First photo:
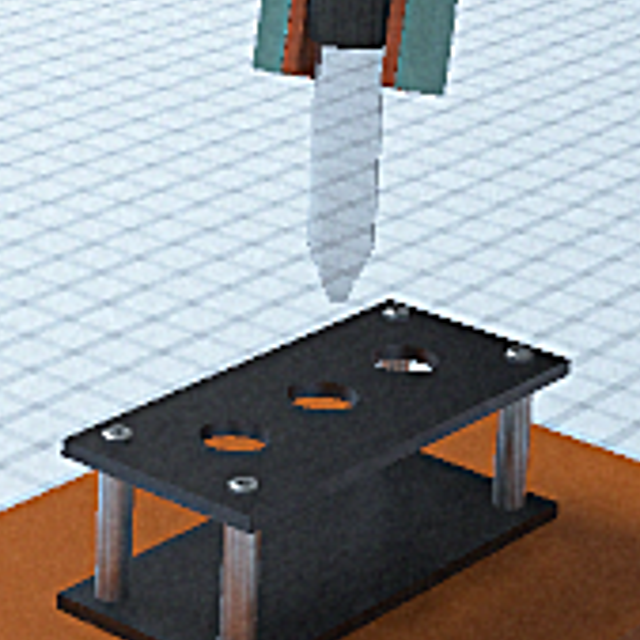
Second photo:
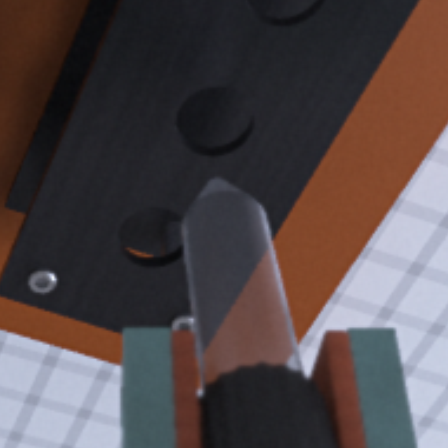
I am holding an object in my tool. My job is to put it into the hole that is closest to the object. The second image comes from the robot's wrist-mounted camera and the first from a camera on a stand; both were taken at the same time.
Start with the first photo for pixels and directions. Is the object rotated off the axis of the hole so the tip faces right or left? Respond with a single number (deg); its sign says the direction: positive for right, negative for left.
0
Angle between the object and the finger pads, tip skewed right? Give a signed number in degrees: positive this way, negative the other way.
0
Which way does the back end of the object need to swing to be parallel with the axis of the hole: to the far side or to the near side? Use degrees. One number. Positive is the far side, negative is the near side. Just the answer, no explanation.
0
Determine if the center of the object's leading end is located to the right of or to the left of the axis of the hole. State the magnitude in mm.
Right, 1 mm
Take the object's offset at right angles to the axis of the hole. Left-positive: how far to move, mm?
1 mm
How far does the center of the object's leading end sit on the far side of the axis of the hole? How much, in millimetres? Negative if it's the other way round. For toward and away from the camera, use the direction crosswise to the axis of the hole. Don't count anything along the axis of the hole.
1
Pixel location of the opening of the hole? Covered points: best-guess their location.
x=322, y=395
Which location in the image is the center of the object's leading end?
x=336, y=300
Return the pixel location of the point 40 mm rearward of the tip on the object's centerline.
x=351, y=32
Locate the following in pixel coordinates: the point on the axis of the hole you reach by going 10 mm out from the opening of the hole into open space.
x=326, y=330
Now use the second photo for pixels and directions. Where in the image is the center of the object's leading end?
x=216, y=186
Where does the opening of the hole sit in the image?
x=215, y=122
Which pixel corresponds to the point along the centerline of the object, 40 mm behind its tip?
x=259, y=418
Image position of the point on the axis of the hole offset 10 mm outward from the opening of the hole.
x=222, y=161
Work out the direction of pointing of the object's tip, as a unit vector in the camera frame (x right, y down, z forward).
[0.00, -0.60, 0.80]
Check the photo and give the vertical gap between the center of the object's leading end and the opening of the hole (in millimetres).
15 mm
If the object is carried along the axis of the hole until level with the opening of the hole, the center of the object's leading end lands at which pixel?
x=206, y=127
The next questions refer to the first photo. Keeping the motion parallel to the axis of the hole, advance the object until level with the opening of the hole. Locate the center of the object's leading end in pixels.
x=331, y=394
